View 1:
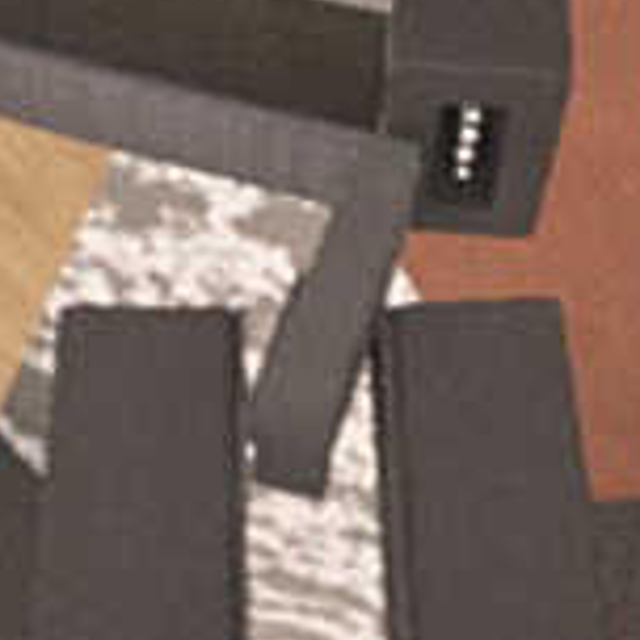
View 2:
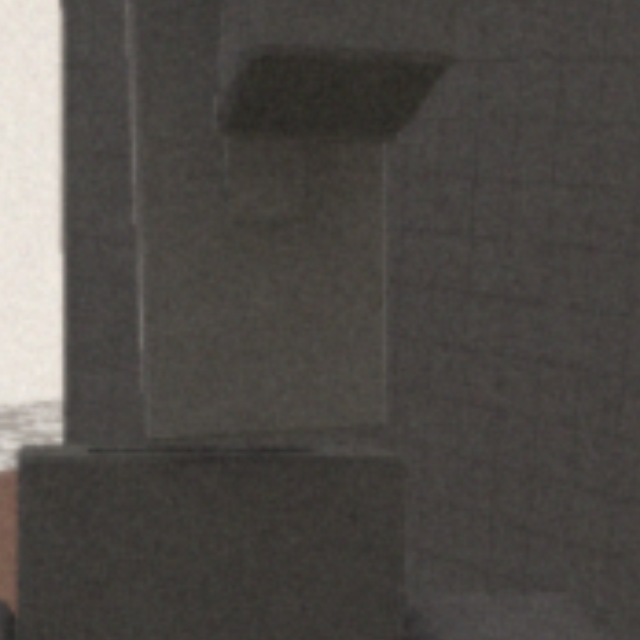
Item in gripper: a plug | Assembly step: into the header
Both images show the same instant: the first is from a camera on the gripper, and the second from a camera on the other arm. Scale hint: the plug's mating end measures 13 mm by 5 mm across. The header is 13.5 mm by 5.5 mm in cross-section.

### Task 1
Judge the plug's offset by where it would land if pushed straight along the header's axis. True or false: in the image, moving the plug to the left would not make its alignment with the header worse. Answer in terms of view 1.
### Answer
False

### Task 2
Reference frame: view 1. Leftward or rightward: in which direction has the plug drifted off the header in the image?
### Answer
Leftward

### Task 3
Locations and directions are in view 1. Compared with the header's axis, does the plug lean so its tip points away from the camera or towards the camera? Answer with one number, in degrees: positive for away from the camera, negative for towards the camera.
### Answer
4

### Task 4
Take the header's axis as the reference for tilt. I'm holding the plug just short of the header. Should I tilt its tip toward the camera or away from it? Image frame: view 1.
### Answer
Toward the camera.

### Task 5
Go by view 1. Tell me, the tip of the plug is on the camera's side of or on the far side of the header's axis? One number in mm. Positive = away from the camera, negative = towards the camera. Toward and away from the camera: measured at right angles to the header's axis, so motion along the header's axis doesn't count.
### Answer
2.4

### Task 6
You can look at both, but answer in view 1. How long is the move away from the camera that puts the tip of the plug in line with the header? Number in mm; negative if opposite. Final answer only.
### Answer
-2.4

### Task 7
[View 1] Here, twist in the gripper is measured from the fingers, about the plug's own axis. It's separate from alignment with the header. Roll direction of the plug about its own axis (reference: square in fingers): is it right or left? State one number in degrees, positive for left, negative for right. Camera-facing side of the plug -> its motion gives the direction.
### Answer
-1

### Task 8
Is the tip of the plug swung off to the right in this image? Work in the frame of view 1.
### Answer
Yes.

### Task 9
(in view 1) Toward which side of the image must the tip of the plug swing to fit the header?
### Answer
Left
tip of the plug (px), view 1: [384, 189]
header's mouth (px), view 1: [467, 159]
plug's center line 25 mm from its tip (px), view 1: [293, 441]
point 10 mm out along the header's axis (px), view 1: [463, 260]
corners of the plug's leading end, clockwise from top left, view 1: [361, 128], [423, 143], [405, 245], [348, 231]
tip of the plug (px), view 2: [262, 426]
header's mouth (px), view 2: [201, 450]
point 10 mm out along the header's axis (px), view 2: [203, 277]
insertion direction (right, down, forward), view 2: [0.00, 0.98, 0.17]
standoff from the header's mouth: 1.7 mm
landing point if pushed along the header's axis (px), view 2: [261, 455]
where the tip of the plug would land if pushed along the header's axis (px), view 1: [385, 173]
